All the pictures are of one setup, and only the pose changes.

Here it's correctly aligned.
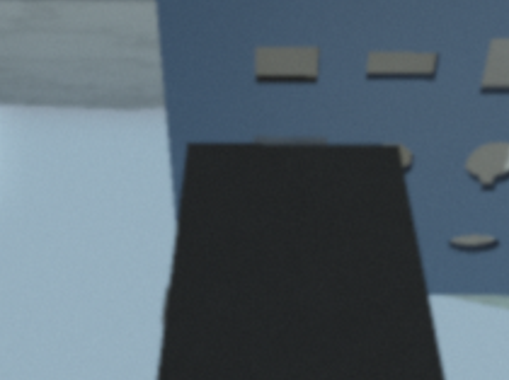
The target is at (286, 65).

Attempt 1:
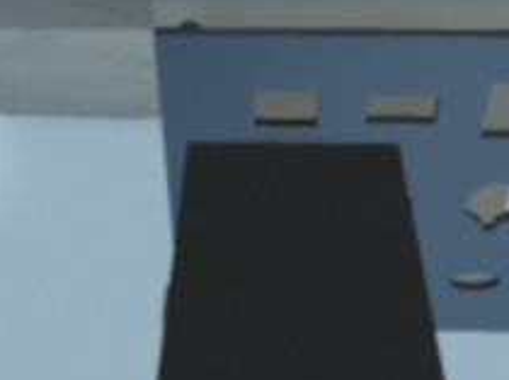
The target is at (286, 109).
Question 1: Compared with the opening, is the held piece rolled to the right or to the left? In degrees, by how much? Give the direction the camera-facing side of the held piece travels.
0°

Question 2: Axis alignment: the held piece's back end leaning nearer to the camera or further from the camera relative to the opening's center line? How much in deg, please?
0°

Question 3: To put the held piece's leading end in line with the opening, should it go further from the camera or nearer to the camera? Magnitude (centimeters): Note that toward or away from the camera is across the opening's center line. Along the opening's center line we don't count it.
0.62 cm further

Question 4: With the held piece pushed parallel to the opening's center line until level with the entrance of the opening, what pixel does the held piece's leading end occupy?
(287, 82)

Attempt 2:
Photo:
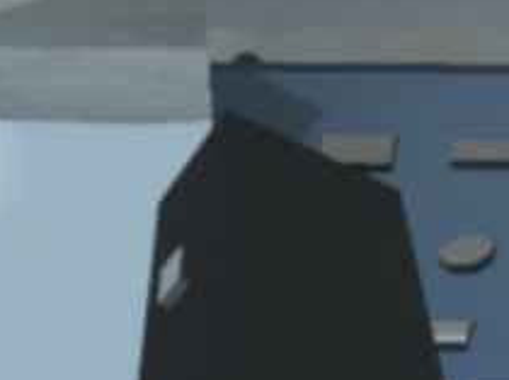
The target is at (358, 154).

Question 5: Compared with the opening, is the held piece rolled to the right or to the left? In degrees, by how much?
31° right

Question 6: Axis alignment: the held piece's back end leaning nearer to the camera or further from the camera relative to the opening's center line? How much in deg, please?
0°

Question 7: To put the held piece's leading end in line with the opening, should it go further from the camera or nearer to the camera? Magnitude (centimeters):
0.18 cm further

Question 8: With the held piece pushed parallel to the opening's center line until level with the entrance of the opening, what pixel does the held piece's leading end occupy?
(275, 151)

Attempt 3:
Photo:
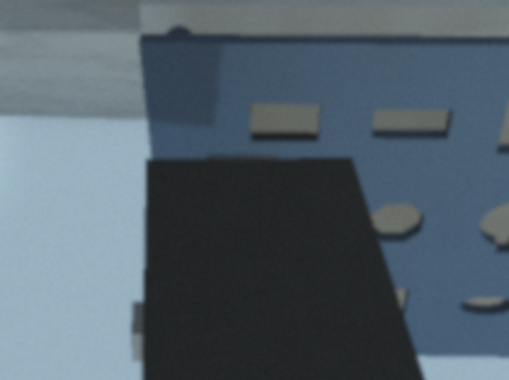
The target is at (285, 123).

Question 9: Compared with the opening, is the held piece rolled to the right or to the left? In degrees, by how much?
4° right

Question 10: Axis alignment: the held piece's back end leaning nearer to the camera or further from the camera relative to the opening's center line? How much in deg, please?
3° nearer

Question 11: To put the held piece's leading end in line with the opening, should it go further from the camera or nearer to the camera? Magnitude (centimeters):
0.31 cm nearer

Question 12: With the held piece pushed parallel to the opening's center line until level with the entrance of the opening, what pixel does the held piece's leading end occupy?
(241, 136)

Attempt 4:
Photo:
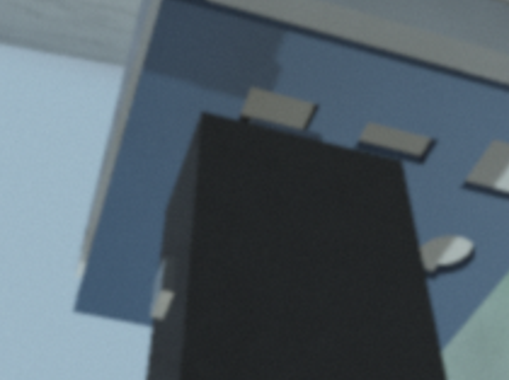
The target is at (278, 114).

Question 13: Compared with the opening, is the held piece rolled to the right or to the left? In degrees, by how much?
0°

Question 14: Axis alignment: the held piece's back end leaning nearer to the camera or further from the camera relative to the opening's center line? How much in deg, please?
0°

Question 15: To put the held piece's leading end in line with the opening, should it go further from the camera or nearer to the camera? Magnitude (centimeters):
0.00 cm

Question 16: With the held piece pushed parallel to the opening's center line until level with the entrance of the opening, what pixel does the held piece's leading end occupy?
(277, 114)

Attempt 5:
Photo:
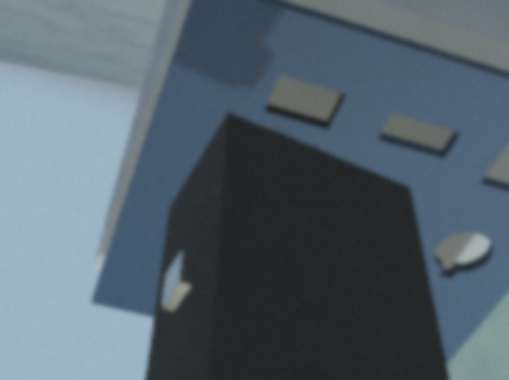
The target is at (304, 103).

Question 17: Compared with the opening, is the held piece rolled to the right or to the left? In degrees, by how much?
8° right

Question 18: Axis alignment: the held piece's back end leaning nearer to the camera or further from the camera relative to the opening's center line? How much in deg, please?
0°

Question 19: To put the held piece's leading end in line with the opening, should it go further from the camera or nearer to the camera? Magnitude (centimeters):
0.26 cm nearer

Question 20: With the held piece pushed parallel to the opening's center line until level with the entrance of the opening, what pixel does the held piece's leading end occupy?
(285, 115)

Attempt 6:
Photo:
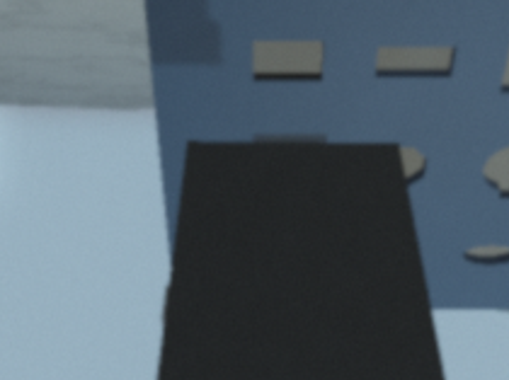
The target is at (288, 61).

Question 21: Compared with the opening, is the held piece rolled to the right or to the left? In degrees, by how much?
0°

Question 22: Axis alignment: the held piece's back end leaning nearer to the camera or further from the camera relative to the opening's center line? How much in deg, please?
0°

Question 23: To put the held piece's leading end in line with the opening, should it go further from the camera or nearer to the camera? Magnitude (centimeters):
0.79 cm nearer

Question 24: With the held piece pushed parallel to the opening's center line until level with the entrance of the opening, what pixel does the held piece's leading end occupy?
(287, 98)

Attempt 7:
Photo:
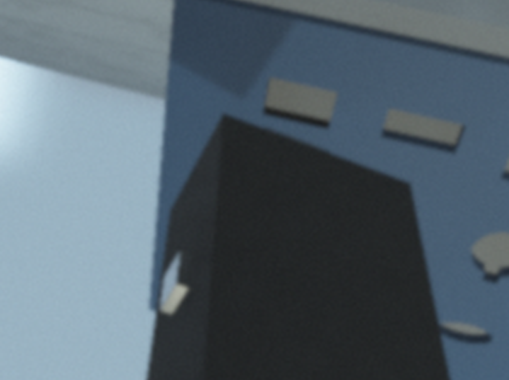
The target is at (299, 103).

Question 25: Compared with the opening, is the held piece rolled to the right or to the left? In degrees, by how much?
17° right

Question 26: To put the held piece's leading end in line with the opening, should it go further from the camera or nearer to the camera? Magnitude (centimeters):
0.17 cm nearer

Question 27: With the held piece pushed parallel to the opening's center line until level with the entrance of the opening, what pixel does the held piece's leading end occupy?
(297, 111)
